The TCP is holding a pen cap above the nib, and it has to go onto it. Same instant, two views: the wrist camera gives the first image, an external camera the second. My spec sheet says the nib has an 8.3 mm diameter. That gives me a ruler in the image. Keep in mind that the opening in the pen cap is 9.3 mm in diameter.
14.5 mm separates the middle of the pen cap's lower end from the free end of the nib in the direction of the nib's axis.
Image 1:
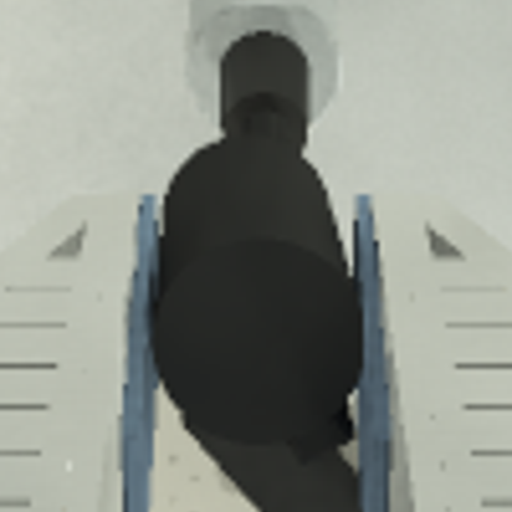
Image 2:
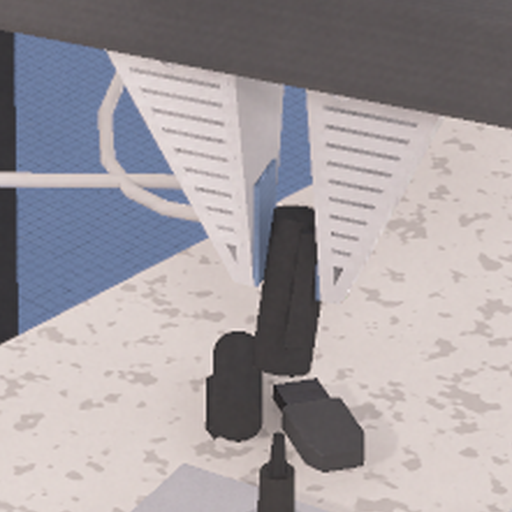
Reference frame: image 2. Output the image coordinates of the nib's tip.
(279, 435)

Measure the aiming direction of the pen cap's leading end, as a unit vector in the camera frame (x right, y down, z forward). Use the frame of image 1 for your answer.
[-0.03, -0.26, 0.96]

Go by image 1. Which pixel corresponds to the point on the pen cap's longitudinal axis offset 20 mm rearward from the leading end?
(253, 285)

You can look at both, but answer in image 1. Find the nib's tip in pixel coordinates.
(265, 176)

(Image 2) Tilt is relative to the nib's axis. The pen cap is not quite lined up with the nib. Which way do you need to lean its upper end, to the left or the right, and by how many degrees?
To the left, 6.1°

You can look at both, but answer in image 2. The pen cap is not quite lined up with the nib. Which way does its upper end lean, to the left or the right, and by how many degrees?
To the right, 6.1°

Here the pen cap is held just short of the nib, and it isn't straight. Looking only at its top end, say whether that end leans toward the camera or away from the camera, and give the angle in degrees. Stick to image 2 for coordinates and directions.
Away from the camera, 12.7°

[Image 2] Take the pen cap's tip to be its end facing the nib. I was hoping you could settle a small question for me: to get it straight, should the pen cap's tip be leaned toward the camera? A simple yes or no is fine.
No

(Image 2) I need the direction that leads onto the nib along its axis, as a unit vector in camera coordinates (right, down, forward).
[-0.03, 0.85, 0.52]

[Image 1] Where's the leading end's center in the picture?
(246, 217)

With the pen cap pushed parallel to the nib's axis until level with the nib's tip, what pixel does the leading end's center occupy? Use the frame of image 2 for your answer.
(278, 425)

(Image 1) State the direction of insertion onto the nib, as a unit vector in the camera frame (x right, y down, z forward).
[0.00, -0.49, 0.87]

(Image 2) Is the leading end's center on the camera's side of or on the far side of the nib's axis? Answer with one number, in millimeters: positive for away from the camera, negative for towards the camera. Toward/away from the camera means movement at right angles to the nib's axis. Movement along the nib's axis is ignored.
4

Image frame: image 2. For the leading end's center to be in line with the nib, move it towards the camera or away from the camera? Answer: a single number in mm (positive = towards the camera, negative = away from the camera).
4

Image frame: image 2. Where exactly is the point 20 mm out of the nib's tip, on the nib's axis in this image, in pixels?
(282, 353)

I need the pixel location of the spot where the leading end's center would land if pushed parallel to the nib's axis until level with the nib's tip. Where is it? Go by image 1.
(247, 136)

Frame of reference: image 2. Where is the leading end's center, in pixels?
(280, 366)

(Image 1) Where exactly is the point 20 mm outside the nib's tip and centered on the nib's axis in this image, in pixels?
(266, 295)
